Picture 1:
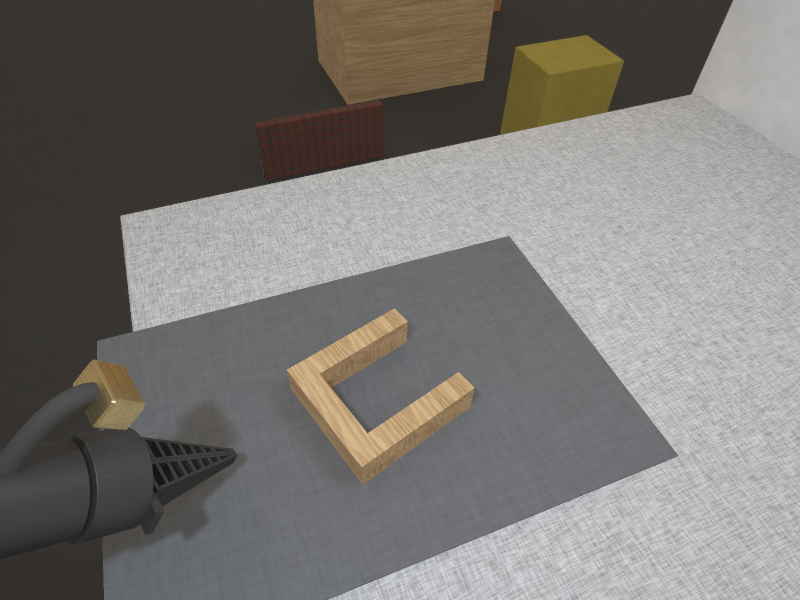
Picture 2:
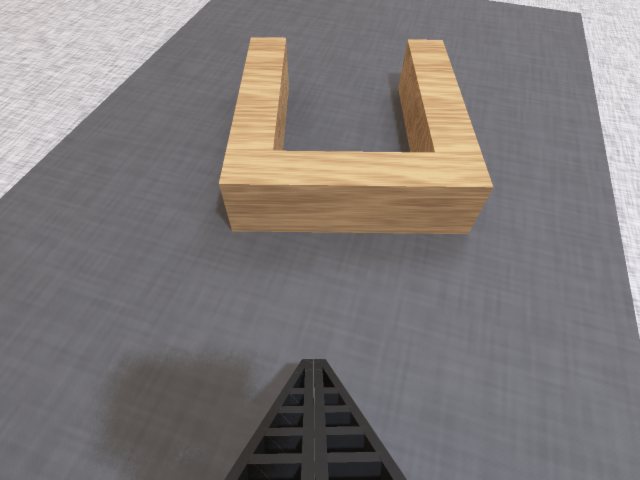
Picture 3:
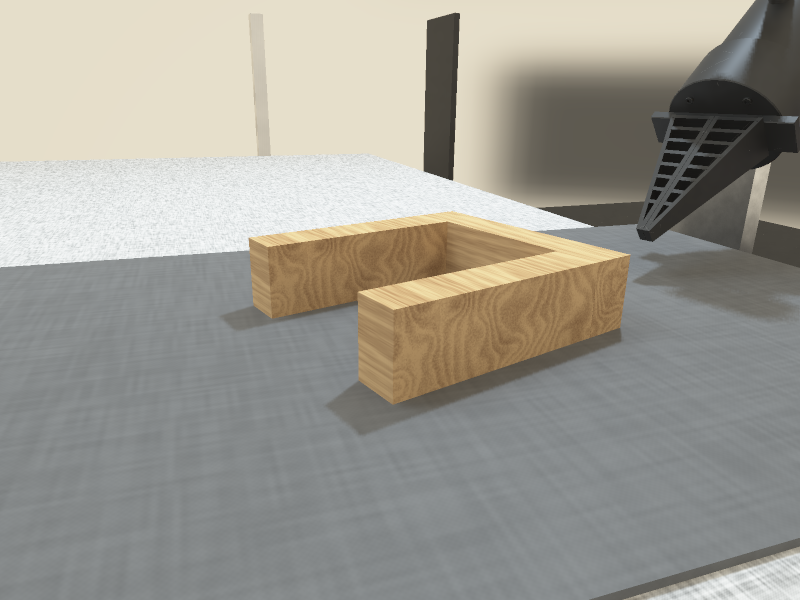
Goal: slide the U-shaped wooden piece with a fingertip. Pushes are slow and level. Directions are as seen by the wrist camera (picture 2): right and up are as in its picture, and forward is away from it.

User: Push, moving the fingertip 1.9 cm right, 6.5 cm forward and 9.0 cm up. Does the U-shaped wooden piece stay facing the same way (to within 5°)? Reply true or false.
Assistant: true

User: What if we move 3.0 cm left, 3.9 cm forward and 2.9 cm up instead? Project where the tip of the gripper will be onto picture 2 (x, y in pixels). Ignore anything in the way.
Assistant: [248, 276]

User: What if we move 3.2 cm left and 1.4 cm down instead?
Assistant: [220, 411]

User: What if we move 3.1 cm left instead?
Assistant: [223, 370]

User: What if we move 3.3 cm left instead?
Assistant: [217, 370]

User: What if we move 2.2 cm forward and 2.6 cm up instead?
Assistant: [314, 288]

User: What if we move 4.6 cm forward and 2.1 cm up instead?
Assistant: [315, 291]
